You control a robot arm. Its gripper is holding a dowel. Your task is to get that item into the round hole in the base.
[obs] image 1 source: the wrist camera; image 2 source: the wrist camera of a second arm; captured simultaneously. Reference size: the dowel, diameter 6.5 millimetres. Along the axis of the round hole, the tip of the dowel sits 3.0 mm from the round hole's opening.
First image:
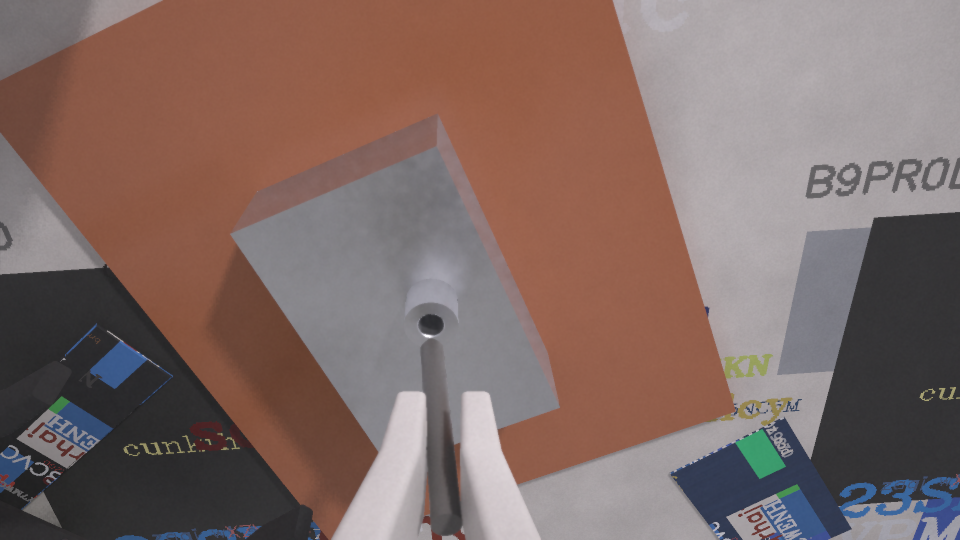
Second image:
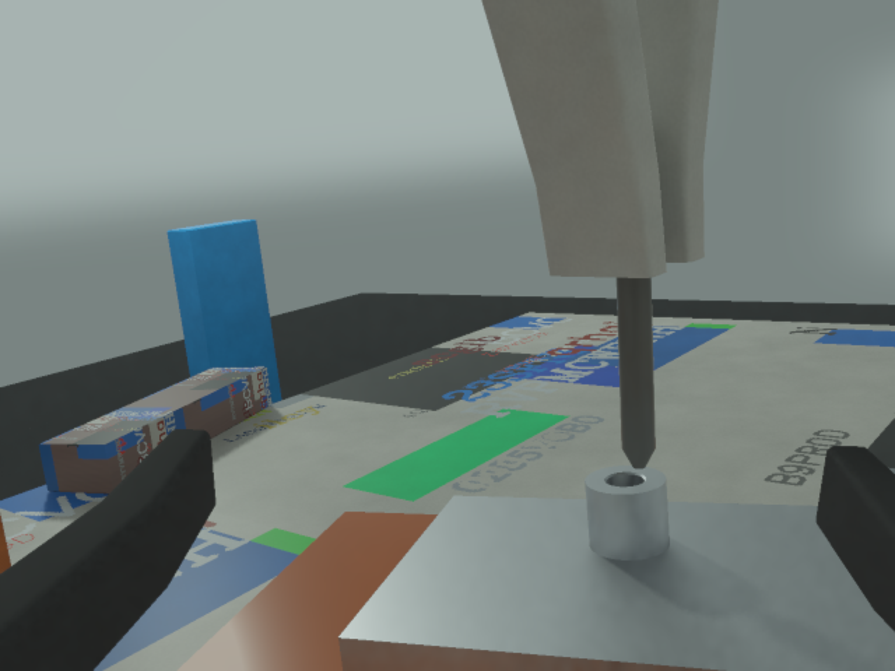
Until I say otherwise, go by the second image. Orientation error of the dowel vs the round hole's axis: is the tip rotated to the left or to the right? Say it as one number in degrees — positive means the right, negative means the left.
-1.8
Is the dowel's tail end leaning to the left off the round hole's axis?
No
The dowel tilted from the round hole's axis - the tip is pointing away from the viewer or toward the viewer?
Toward
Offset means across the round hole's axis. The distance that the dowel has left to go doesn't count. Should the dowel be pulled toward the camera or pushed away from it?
pushed
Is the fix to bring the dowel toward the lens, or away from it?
Away from the lens, 2 mm.
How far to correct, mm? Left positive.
3 mm
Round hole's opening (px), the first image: (431, 325)
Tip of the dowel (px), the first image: (431, 341)
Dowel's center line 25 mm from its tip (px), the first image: (436, 398)
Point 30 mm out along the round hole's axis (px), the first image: (429, 393)
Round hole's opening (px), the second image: (625, 479)
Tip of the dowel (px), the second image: (639, 467)
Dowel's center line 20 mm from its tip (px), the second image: (636, 365)
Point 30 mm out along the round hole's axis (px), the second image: (615, 329)
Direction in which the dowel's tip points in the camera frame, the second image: [0.06, 0.99, 0.15]
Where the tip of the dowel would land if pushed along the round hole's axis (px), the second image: (640, 482)
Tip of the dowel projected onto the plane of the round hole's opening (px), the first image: (431, 335)
